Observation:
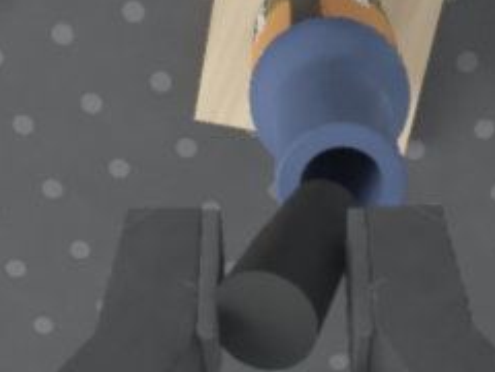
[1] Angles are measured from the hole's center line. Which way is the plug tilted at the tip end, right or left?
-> Right
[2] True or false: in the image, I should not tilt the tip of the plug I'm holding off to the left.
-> False
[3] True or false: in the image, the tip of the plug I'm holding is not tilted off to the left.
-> True
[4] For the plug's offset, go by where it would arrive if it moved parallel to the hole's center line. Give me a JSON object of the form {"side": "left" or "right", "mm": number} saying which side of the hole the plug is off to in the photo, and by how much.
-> {"side": "left", "mm": 3.0}
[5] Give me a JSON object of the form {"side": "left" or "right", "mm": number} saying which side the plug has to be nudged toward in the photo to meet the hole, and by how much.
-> {"side": "right", "mm": 3.0}
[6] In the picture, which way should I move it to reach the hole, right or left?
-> right
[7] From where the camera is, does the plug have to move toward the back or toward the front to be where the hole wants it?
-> back
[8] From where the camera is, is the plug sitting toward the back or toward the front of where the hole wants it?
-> front
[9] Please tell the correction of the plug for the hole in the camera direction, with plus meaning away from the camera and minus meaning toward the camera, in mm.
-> +1.5 mm
